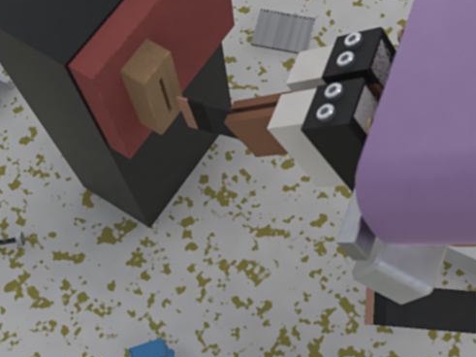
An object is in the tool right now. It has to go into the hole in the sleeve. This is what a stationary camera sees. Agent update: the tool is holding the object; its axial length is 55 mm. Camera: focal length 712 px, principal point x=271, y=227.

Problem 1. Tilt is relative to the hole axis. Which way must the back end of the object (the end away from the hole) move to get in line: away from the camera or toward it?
Toward it

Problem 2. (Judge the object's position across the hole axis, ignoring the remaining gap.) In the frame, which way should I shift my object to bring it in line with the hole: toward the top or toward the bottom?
top

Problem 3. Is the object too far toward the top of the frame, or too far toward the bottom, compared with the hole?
Too far toward the bottom

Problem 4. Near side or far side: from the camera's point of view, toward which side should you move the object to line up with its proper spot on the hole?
Near side

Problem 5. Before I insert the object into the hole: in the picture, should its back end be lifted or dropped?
Dropped

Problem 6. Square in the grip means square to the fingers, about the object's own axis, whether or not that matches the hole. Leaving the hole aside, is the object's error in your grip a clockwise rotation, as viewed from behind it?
No

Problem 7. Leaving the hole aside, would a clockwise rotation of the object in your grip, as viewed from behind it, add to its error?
No
